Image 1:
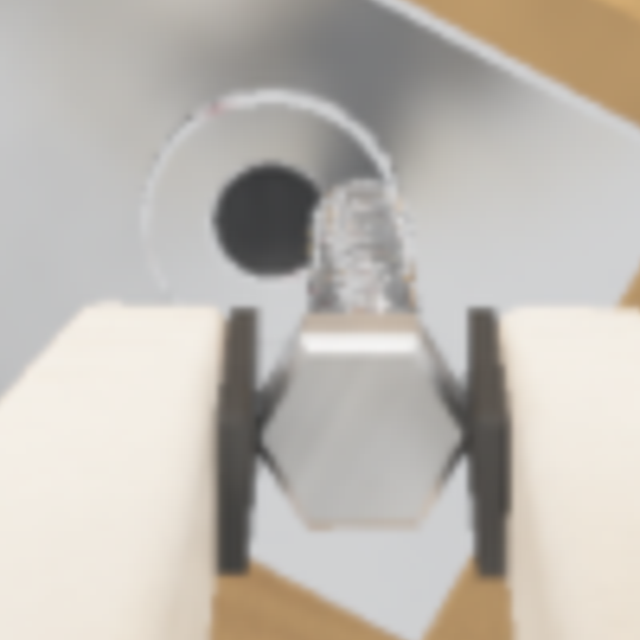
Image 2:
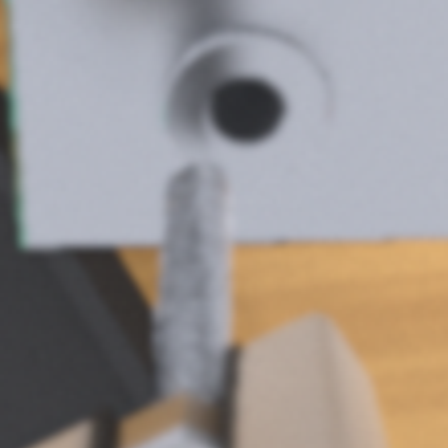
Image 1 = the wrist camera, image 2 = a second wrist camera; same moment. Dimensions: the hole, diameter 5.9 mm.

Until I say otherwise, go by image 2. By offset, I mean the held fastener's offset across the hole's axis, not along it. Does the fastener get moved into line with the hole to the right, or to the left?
right
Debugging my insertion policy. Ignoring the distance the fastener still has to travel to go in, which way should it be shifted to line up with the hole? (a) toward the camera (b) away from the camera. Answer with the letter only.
a
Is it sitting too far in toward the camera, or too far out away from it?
Too far out away from it
